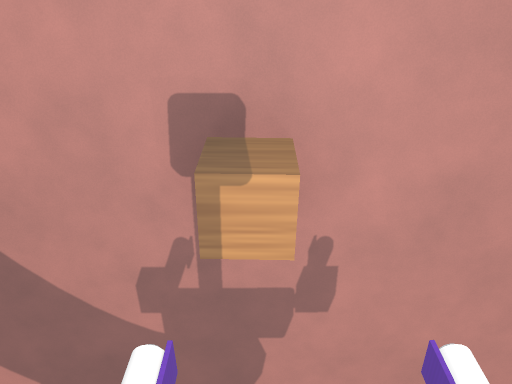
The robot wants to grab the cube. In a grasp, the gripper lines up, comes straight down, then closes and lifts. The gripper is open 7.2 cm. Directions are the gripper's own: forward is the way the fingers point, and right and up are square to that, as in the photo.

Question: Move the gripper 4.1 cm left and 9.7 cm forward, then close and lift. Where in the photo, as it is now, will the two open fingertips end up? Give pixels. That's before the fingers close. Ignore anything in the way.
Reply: (131, 198) and (272, 197)

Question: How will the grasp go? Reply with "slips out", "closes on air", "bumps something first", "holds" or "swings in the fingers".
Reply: bumps something first
